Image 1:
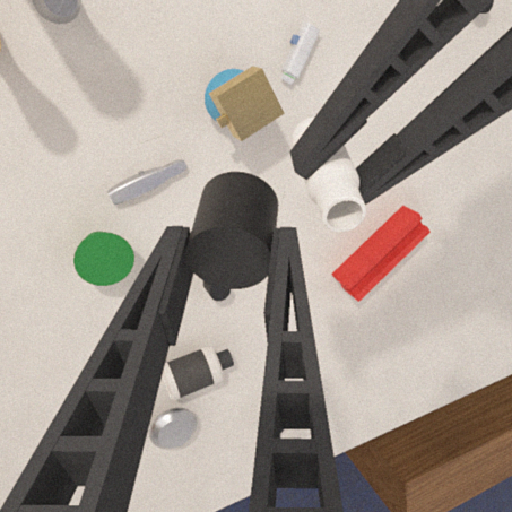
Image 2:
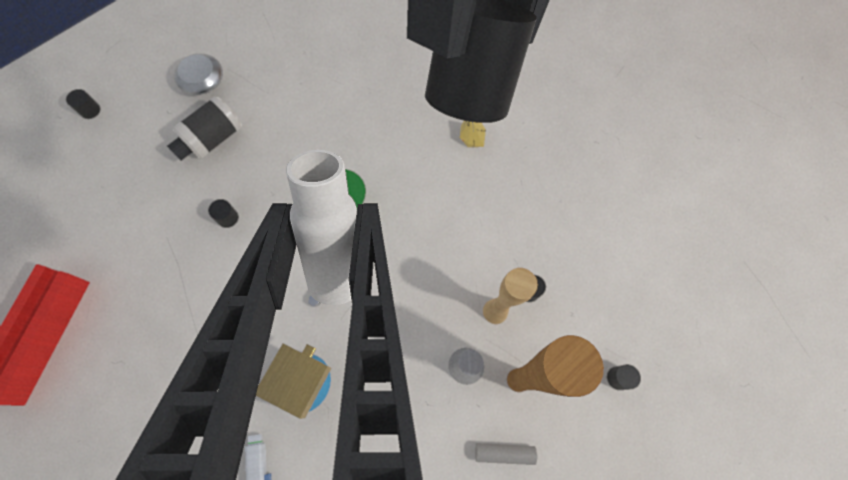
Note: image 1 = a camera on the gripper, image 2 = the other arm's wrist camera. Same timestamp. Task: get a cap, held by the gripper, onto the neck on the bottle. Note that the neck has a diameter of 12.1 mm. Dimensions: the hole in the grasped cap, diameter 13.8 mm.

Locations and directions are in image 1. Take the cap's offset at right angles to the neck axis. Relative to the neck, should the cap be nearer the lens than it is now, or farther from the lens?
Farther

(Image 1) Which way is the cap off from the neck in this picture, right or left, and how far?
Left, 23.7 mm

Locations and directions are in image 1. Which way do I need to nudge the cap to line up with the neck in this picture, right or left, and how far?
Right, 23.7 mm

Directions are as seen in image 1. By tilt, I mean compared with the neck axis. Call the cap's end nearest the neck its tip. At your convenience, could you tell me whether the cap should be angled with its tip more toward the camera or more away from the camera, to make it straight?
Toward

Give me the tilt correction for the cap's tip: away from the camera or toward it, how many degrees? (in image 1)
Toward the camera, 2°

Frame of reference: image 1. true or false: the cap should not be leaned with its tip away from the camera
true

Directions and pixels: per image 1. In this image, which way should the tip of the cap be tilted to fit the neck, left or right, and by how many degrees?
Left, 13 degrees

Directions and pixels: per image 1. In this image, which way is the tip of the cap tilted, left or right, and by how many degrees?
Right, 13 degrees
